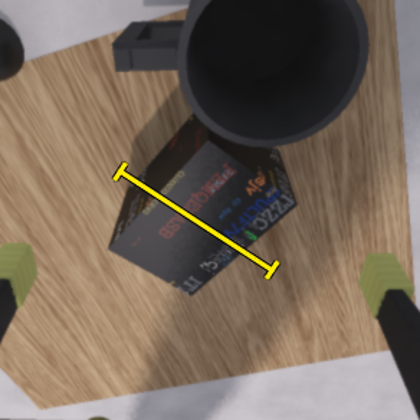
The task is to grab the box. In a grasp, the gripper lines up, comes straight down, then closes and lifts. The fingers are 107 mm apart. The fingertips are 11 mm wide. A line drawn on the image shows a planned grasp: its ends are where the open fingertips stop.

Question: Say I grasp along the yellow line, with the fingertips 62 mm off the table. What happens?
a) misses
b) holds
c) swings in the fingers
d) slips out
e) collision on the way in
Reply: a
